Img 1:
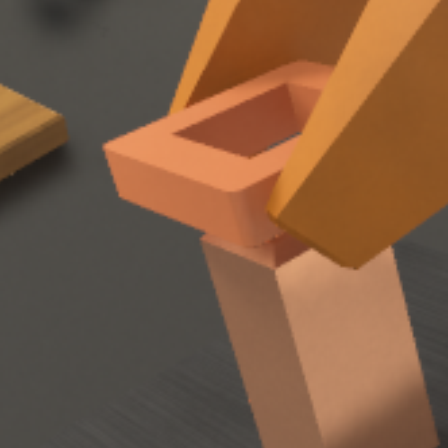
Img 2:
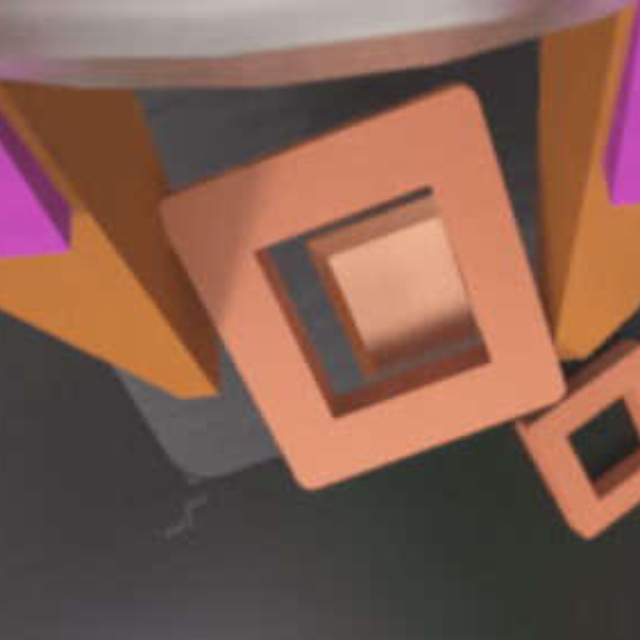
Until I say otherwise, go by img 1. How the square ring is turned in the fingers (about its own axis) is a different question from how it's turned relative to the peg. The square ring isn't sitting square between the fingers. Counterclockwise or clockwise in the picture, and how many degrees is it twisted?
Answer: Counterclockwise, 14°
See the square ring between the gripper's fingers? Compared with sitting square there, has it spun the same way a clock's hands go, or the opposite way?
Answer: It has spun the opposite way to a clock's hands, by 14°.
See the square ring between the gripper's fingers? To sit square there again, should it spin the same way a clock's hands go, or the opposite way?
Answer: It should spin the same way as a clock's hands, by 14°.
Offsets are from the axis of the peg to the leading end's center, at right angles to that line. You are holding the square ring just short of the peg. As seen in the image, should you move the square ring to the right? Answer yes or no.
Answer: No
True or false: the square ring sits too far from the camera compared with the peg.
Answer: True
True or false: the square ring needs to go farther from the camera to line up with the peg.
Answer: False
